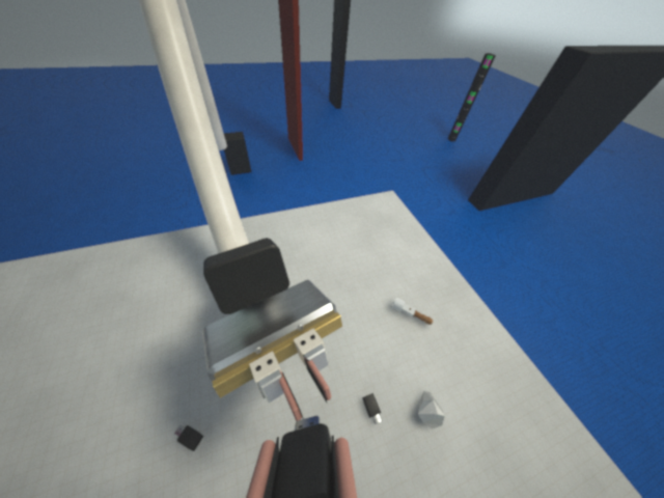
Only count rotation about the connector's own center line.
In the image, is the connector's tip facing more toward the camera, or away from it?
Away

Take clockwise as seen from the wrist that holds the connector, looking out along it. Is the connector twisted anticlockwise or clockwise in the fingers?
Anticlockwise

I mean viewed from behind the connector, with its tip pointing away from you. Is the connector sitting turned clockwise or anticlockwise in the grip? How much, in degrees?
Anticlockwise, 14 deg
